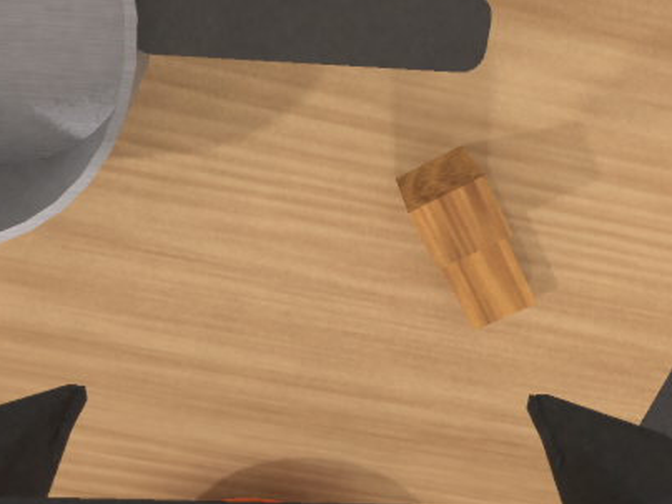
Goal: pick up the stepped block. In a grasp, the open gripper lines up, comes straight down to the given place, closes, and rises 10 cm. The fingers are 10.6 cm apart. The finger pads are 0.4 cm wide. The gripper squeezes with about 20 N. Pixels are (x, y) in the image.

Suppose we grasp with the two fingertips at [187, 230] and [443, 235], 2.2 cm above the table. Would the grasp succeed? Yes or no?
No
